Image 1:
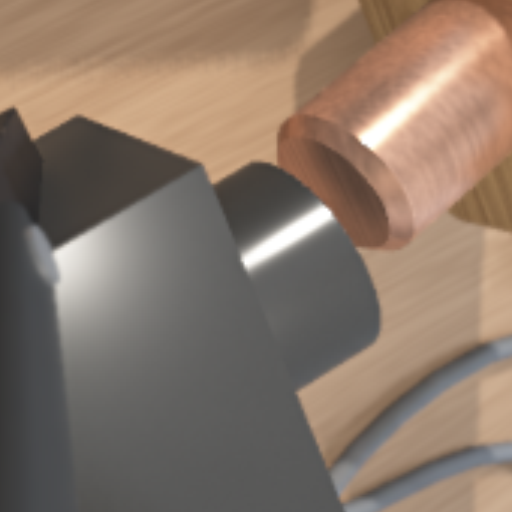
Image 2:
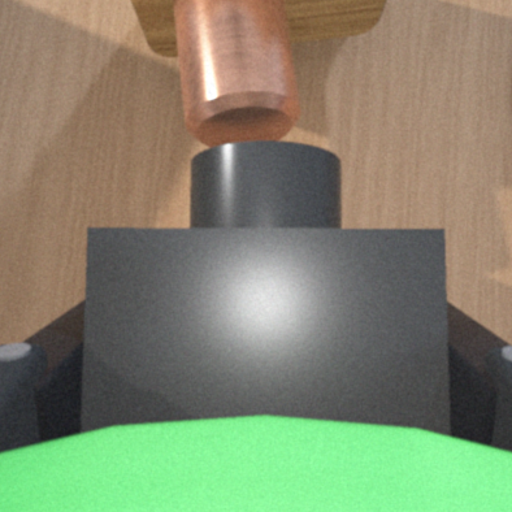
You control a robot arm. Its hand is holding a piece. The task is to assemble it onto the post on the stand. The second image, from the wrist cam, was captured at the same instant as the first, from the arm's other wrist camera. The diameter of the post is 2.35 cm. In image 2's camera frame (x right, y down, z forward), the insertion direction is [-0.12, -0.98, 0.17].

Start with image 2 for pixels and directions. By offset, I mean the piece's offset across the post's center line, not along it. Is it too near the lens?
Yes

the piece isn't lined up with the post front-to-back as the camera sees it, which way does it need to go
back, away from the camera

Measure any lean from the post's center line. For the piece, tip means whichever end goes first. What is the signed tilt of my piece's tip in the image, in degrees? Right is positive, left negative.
7°

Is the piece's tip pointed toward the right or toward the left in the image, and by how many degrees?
Toward the right, 7°

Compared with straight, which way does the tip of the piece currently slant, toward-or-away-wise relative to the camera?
Toward the camera

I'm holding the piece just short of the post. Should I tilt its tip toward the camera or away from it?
Away from the camera.
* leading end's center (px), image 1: (304, 254)
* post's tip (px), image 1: (329, 194)
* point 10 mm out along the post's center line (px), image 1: (276, 239)
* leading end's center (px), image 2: (265, 164)
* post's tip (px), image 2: (244, 130)
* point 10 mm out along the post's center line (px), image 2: (250, 177)
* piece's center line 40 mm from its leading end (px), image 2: (264, 372)
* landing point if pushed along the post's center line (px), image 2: (260, 124)
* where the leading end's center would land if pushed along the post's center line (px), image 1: (349, 215)
